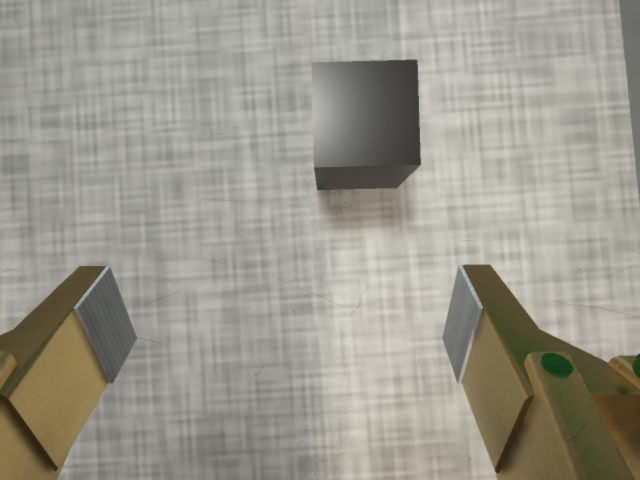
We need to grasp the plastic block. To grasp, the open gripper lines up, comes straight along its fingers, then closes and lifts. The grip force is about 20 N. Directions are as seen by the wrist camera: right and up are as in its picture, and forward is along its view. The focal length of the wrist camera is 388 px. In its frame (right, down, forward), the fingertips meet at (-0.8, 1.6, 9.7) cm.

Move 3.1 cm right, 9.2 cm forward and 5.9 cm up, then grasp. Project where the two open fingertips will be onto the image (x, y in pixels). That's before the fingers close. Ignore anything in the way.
(282, 152) and (449, 151)

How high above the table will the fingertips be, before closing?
6.3 cm

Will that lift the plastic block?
Yes
